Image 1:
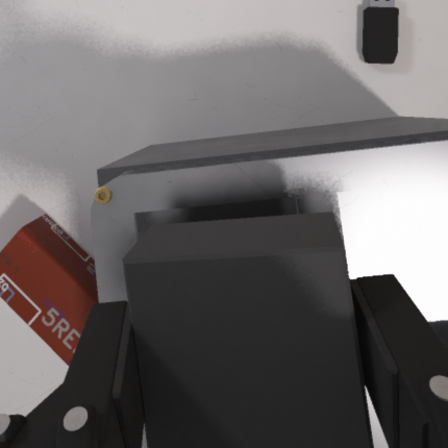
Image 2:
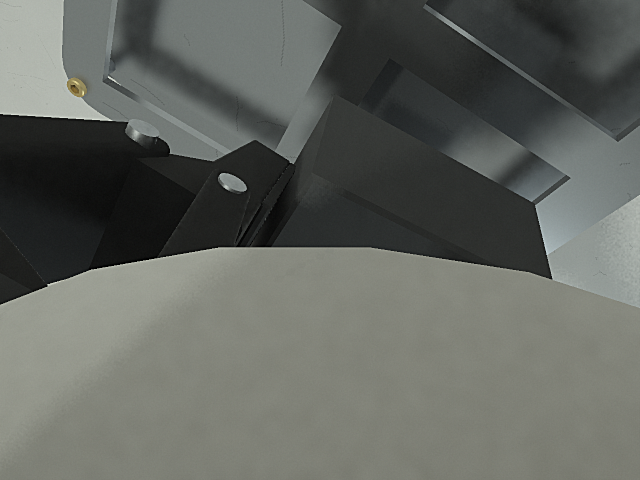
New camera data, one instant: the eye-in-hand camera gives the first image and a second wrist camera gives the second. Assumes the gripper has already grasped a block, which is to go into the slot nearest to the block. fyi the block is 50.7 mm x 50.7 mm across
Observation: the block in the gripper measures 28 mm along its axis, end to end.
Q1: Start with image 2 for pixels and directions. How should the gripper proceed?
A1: Tilt the block's rear end 7 degrees left, pivoting on its leading end. Move the block 7.9 mm right and 2.1 mm farther from the camera. Then slide it straight in.
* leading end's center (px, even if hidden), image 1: x=251, y=308
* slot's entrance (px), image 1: x=224, y=288
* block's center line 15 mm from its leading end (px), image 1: x=247, y=337
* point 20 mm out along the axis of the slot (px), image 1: x=222, y=315
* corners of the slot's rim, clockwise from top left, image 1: x=133, y=212, x=296, y=196, x=320, y=369, x=152, y=380
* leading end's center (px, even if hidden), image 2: x=377, y=221
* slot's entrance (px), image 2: x=418, y=188
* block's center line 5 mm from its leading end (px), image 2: x=375, y=235
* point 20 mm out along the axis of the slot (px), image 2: x=406, y=237
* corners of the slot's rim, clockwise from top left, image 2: x=389, y=58, x=571, y=178, x=437, y=280, x=297, y=197
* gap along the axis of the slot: 19.1 mm
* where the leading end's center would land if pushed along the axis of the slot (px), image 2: x=391, y=175
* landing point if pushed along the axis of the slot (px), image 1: x=249, y=283

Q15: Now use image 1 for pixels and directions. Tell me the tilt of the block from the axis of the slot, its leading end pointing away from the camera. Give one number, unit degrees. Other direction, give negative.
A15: -4

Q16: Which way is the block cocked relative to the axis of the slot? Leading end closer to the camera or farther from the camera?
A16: closer

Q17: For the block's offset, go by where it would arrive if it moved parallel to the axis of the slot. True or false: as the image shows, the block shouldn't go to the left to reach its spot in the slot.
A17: False

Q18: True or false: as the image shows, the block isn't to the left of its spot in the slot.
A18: True
